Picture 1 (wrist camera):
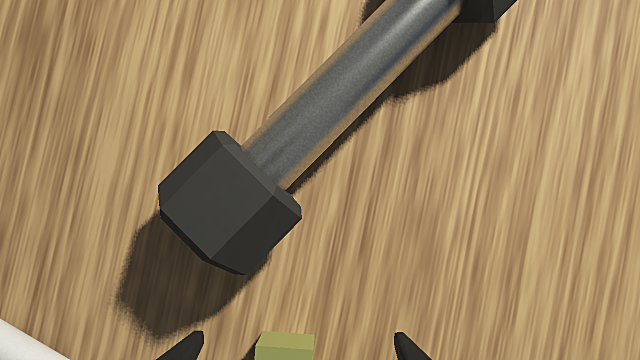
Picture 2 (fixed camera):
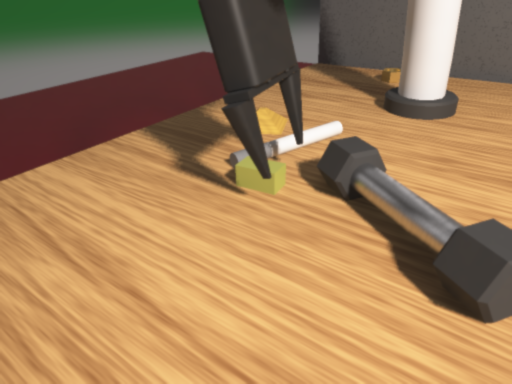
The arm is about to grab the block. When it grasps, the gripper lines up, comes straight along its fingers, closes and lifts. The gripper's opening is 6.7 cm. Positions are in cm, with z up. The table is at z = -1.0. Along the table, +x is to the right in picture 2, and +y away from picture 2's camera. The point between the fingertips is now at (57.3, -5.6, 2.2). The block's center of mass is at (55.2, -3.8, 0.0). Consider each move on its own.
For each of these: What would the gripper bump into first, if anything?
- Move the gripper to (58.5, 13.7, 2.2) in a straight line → Nothing
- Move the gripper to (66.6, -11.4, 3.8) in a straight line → The dumbbell
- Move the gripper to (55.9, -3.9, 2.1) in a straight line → Nothing
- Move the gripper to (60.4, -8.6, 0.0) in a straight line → The dumbbell
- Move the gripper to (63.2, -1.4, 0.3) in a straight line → The dumbbell
